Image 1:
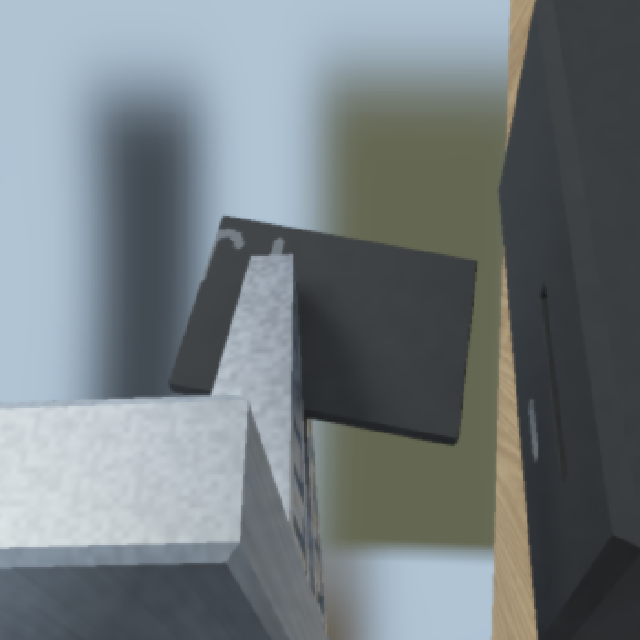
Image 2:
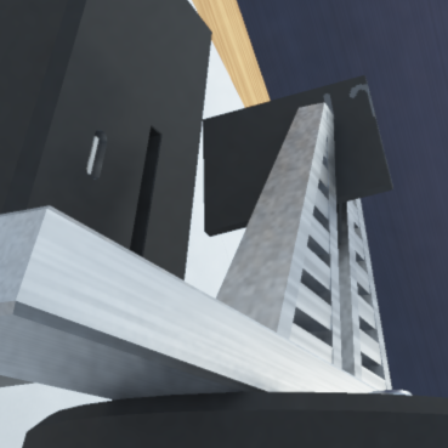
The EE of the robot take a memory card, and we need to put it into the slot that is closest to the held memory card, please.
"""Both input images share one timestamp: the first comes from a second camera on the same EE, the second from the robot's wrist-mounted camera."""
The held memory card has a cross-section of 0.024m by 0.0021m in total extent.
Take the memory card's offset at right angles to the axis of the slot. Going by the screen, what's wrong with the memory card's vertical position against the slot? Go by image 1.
It's high
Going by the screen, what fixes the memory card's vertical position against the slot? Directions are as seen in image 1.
Bring it lower
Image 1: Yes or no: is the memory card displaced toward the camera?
Yes
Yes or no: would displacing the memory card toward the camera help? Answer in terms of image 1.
No
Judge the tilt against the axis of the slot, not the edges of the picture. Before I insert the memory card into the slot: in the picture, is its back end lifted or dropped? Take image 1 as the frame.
Lifted
